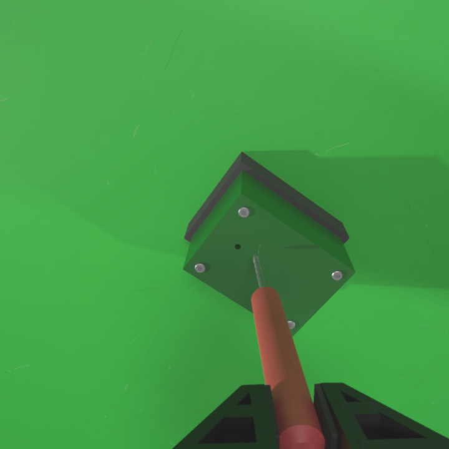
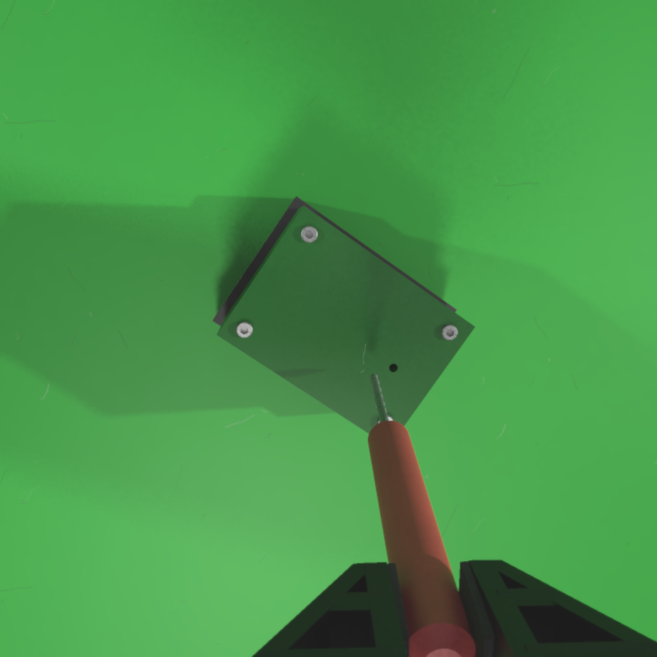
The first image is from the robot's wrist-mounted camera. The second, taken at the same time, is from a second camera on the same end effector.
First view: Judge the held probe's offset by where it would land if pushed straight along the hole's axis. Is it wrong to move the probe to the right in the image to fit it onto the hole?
Yes
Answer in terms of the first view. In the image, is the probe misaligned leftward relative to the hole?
No
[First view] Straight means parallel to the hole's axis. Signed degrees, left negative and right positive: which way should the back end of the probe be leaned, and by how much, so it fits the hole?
-4°
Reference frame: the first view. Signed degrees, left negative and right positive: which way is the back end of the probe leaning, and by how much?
+4°
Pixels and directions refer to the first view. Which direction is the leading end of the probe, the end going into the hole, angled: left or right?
left
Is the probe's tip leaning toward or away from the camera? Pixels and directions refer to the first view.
It's leaning away from the camera.
